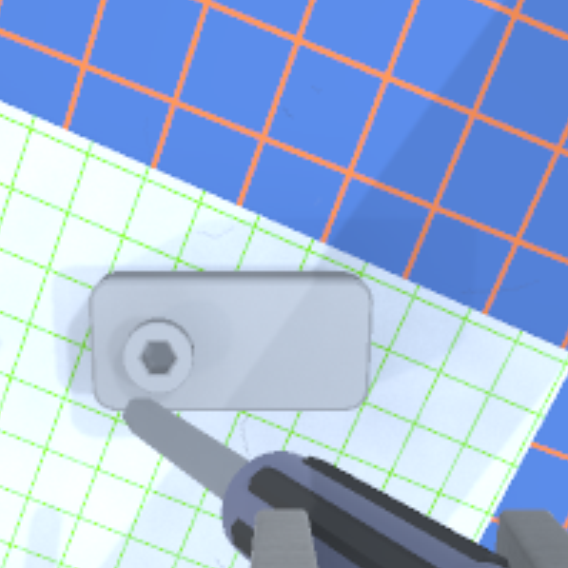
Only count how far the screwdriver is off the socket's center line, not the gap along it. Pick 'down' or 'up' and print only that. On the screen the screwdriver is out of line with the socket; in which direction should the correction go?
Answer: up

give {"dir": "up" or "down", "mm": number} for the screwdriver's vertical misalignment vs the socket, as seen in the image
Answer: {"dir": "down", "mm": 5}

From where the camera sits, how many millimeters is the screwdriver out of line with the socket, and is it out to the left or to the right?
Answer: 2 mm, to the left

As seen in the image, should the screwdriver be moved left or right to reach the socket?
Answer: Right

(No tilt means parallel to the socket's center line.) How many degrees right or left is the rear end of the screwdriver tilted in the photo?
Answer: 21° right.

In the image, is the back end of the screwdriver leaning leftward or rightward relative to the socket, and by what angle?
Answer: Rightward, 21°
